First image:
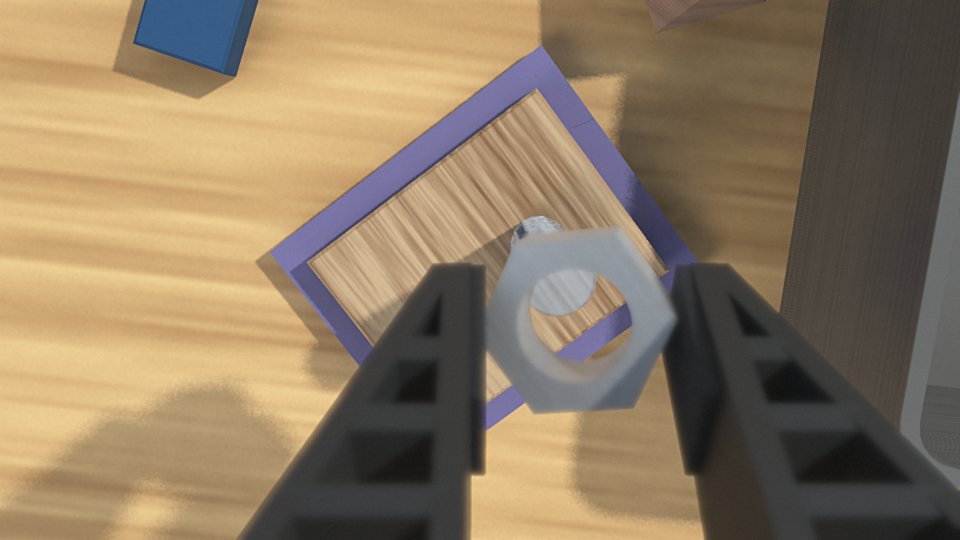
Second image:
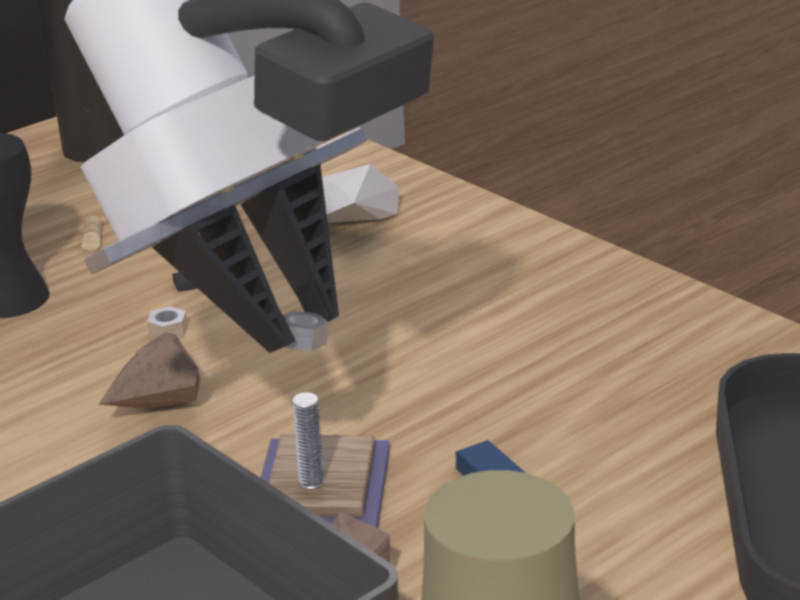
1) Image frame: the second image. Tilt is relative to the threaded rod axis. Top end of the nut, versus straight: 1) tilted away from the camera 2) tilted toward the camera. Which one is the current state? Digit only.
1
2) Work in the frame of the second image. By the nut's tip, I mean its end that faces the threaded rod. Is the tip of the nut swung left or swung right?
It's swung left.
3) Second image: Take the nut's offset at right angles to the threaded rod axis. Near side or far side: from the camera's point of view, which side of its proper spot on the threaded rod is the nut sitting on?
Near side
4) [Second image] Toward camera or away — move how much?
1.0 mm away from the camera.
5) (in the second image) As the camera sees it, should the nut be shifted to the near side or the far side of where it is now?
the far side
